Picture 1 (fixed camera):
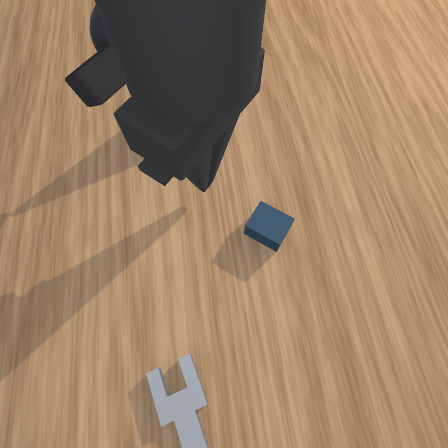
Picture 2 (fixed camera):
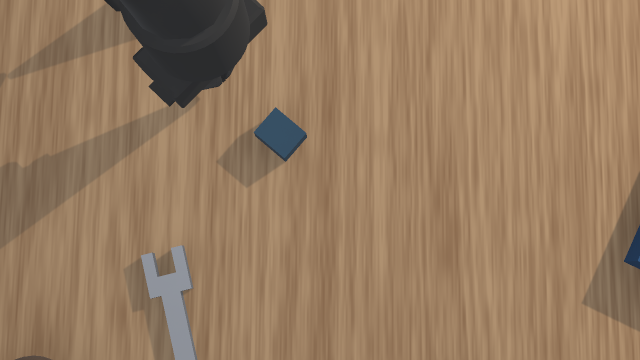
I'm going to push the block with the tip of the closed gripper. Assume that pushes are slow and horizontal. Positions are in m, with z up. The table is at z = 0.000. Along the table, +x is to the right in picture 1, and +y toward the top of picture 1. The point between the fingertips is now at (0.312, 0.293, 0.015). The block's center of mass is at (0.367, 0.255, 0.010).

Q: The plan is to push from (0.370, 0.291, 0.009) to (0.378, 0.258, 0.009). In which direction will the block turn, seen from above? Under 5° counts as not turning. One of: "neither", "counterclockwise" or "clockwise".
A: clockwise
